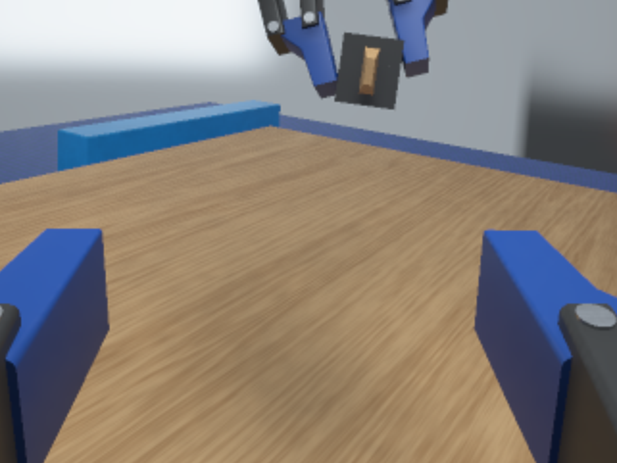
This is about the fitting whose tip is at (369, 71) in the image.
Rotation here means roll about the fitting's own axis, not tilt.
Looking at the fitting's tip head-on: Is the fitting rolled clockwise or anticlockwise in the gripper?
Clockwise

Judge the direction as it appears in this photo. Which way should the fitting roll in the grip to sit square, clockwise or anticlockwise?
Anticlockwise

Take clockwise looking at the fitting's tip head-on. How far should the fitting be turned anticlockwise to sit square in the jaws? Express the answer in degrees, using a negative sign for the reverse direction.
+21.7
